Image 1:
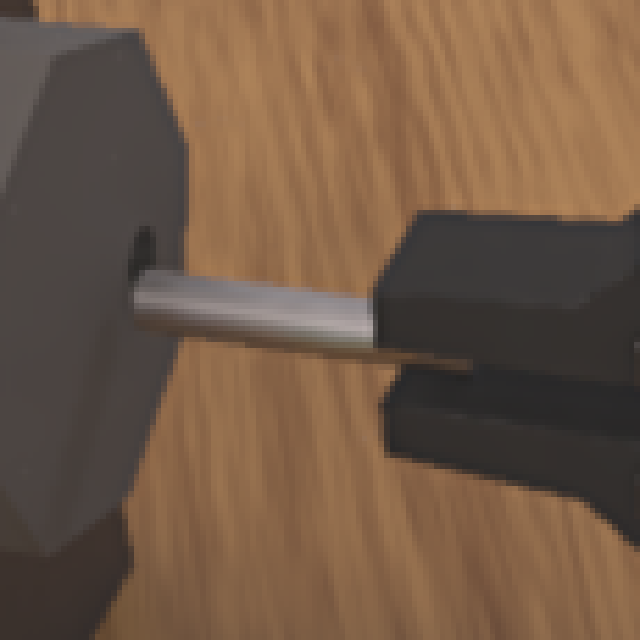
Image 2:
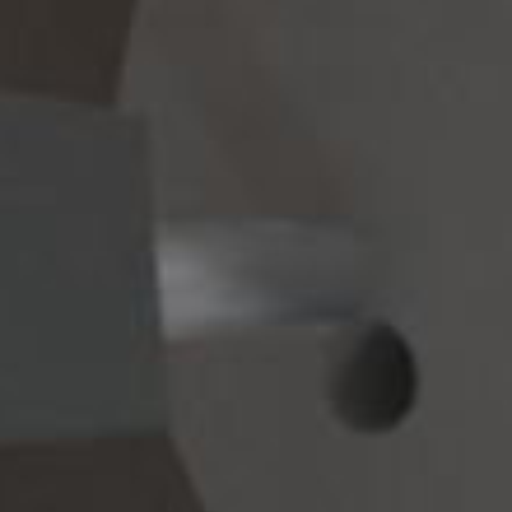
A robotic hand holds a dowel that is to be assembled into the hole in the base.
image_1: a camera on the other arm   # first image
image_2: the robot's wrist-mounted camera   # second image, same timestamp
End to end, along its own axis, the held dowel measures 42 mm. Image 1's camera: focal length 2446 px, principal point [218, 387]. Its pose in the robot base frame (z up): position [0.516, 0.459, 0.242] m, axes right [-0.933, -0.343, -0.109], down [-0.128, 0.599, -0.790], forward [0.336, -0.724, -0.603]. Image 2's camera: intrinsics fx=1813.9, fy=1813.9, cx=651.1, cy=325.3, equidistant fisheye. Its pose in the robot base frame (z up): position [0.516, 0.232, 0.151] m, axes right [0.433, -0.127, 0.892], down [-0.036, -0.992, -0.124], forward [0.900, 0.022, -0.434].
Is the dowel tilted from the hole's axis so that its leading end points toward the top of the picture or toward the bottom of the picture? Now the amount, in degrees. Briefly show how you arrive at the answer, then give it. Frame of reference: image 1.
Leading end at [144, 300]
20 mm back along its center line: [301, 321]
If it were straight, that would be at [301, 319]
The difference has a component of 2.4 px toward the bottom of the picture
At about 8.39 px/mm, that's 2.4 / 8.39 = 0.3 mm
Its back end leans asin(0.3 / 20) = 1° that way, so its leading end points toward the top of the picture
Answer: Up, 1°

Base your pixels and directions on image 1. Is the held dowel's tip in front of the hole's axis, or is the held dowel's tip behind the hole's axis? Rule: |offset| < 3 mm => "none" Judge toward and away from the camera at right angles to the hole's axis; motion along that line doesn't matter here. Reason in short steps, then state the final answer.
Image 1: leading end at [144, 300], hole at [142, 260]
Image 2: leading end at [328, 277], hole at [369, 376]
Let g be the gap along the axis, d the offset away from image 1's camera, and s the offset downward in image 1
s ≈ 4.8 mm
In image 1 it looks 0.9 mm out along the axis: 0.93 g + 0.37 d = 0.9
In image 2 it looks -7.6 mm across the axis (down is positive): 0.81 d - 0.59 s = -7.6
Solving: g = 3.3 mm, d = -5.9 mm
Answer: In front
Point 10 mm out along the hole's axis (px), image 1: [218, 269]
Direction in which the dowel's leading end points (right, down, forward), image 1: [-0.93, -0.14, 0.33]
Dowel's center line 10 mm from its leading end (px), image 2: [242, 279]
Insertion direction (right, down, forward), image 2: [0.43, -0.04, 0.90]
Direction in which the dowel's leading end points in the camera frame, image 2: [0.45, -0.04, 0.89]
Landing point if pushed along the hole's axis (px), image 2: [354, 276]
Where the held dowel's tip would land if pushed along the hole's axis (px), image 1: [119, 297]
